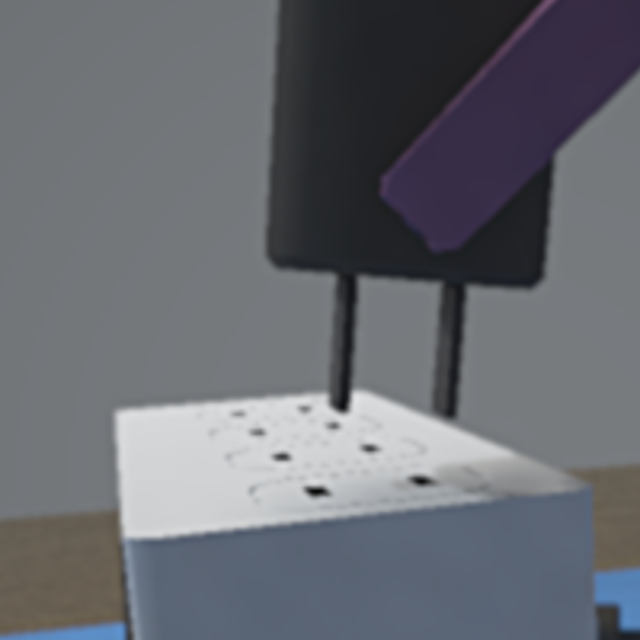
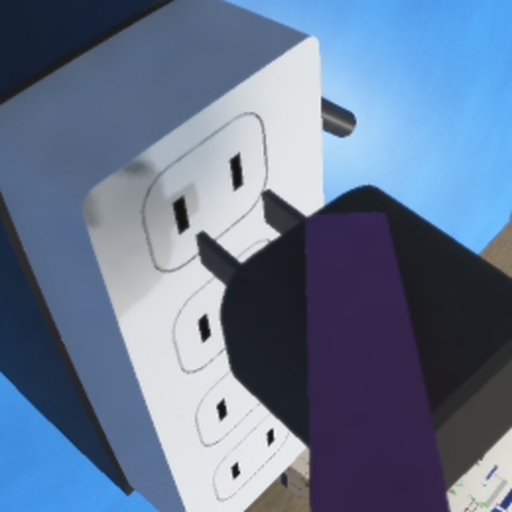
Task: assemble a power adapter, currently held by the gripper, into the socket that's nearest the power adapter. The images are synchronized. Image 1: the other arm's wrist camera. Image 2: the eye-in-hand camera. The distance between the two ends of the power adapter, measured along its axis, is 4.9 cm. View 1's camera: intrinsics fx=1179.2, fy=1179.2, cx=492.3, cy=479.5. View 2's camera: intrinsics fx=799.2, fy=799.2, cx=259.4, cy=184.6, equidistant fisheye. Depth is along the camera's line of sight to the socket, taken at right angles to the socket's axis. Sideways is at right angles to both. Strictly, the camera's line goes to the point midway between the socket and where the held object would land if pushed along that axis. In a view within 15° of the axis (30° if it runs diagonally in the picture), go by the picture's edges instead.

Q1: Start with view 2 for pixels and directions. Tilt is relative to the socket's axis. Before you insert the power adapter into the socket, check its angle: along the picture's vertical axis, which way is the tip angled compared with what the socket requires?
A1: Up
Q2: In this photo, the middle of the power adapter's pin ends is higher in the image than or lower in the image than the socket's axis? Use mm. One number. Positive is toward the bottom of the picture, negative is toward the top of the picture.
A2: 2.2
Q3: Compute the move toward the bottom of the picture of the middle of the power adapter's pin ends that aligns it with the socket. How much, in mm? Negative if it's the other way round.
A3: -2.2
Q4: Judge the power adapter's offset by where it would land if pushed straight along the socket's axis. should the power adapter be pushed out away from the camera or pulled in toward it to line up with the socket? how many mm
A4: pushed out away from the camera, 2.3 mm
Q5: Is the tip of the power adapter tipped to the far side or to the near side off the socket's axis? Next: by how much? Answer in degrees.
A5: Far side, 5 deg
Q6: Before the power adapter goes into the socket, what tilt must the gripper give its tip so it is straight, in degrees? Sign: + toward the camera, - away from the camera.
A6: +5°
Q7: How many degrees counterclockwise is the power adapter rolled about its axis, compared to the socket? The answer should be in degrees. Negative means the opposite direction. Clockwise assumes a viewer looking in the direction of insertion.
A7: 0
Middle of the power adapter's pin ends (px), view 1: [392, 414]
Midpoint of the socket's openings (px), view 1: [369, 485]
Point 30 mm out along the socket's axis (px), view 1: [352, 228]
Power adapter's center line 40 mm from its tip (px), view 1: [416, 61]
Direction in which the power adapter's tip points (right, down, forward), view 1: [-0.08, 0.98, 0.15]
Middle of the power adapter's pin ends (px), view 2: [233, 224]
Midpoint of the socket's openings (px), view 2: [209, 193]
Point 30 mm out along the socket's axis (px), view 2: [358, 283]
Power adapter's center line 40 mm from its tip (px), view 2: [429, 383]
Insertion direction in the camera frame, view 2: [-0.74, -0.42, 0.53]
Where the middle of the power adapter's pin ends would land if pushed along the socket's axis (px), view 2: [195, 200]
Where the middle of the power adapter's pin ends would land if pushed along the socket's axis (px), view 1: [396, 484]
